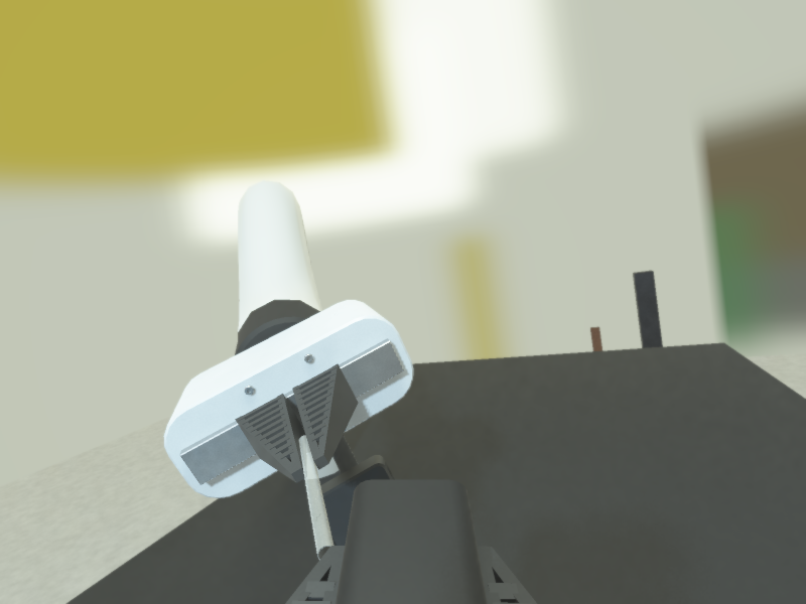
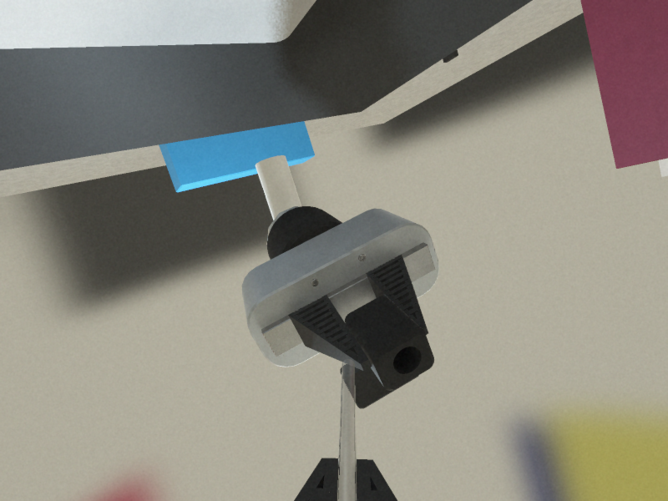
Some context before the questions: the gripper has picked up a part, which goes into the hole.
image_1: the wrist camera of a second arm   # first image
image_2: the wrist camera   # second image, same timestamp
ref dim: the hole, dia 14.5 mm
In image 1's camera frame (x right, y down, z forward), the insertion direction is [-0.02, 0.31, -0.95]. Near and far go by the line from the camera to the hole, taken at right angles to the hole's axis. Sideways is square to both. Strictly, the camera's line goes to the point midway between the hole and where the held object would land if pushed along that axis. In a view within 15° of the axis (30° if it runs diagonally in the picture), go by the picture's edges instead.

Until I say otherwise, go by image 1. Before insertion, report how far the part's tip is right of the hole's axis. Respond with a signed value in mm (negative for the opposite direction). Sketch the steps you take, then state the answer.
Leading end at (326, 553), hole at (413, 517)
Gap along the axis ≈ 8.3 mm
Pushed straight in, it lands at (320, 579)
Its miss has a component of 85.5 px left
Scale that way ≈ 3.74 px/mm
Offset = 85.5 / 3.74 = 22.9 mm
Final answer: -22.9
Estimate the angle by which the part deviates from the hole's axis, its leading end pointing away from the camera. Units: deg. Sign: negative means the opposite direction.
-10
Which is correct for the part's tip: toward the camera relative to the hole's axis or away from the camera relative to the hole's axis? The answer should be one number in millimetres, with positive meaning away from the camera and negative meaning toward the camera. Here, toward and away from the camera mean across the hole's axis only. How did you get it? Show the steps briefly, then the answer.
Leading end at (326, 553), hole at (413, 517)
Gap along the axis ≈ 8.3 mm
Pushed straight in, it lands at (320, 579)
Its miss has a component of 71.4 px away from the camera
Scale that way ≈ 2.87 px/mm
Offset = 71.4 / 2.87 = 24.9 mm
Final answer: +24.9
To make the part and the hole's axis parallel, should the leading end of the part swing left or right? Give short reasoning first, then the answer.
Leading end at (326, 553)
50 mm back along its center line: (309, 465)
If it were straight, that would be at (348, 446)
The difference has a component of 37.0 px left
At about 2.48 px/mm, that's 37.0 / 2.48 = 14.9 mm
Its rear end leans asin(14.9 / 50) = 17° that way, so its leading end points right
Final answer: left
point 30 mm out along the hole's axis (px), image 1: (412, 444)
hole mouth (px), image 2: (407, 360)
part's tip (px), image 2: (348, 364)
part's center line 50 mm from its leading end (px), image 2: (347, 473)
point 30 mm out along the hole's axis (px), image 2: (445, 403)
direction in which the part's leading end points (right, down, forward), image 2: [0.06, -0.30, 0.95]
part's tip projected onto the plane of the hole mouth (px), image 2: (341, 353)
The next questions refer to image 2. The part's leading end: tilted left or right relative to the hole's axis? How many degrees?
right, 17 degrees
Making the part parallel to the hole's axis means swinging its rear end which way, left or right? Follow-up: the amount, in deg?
right, 17 degrees
